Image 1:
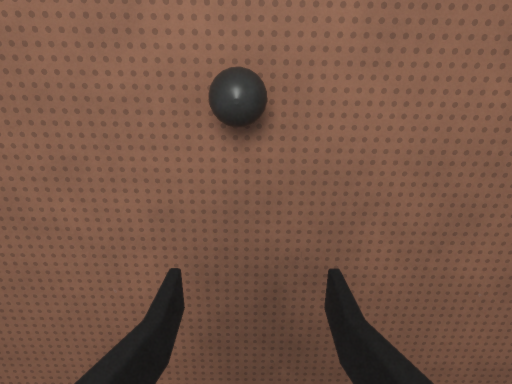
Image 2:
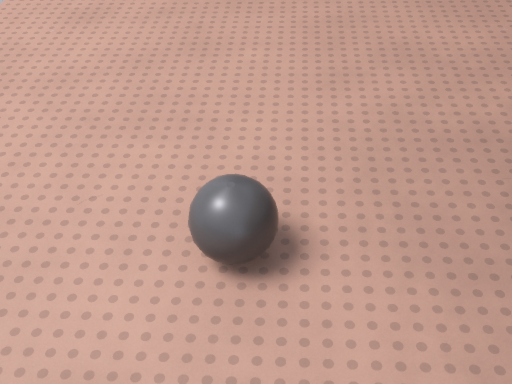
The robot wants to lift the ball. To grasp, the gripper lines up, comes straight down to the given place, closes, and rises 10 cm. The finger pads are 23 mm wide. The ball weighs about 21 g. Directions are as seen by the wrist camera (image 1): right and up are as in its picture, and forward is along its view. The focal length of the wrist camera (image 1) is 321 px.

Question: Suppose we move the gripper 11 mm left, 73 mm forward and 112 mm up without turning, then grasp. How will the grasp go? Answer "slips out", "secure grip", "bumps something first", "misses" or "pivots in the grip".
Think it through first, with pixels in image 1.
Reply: Open fingertips: (191, 90) and (286, 90)
Their height above the table: 24 mm
Way in: clear.
The fingers overlap it by 16 mm from their tips.
Width at the pads: 38 mm
Once gripped, the pads press on it about 10° from head-on.
Weight: about 21 g
Center of mass: (238, 97), 5 mm horizontally from the middle of where it's gripped
The pads can hold that.
Answer: secure grip
